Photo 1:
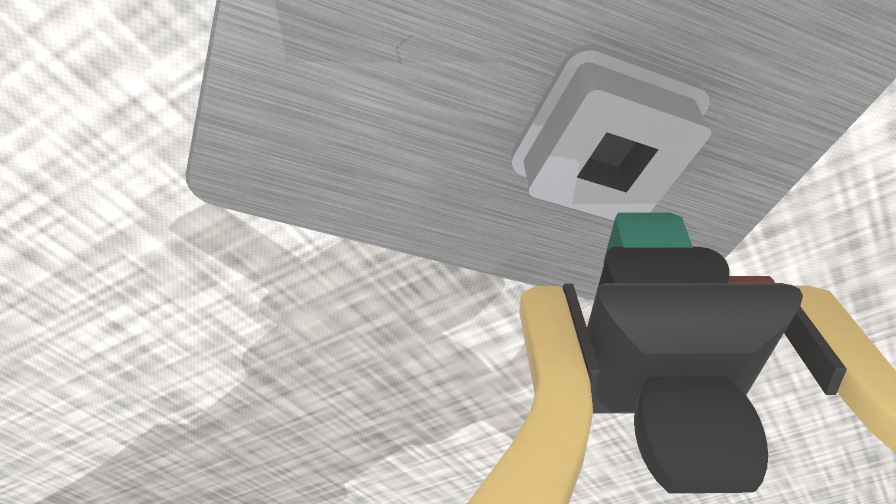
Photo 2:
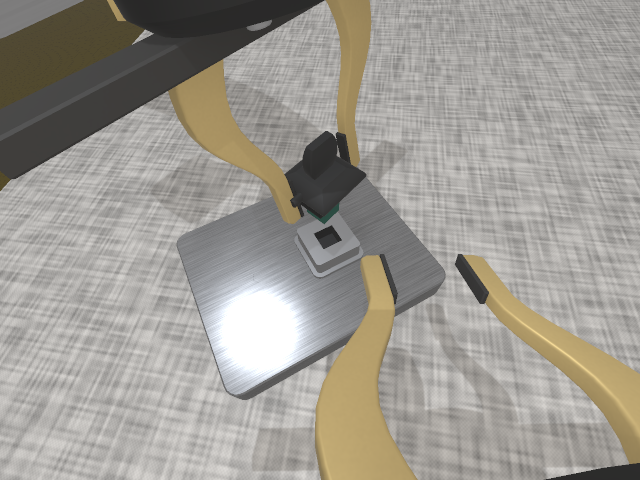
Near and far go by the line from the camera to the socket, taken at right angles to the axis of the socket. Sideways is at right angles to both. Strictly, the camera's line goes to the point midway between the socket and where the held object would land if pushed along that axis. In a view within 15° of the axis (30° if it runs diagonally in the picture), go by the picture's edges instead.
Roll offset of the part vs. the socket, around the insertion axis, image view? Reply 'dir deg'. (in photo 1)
ccw 20
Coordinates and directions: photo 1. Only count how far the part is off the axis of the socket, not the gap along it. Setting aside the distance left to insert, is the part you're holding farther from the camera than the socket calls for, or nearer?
Nearer
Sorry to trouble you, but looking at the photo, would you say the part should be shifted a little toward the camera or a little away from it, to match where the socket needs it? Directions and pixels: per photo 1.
away
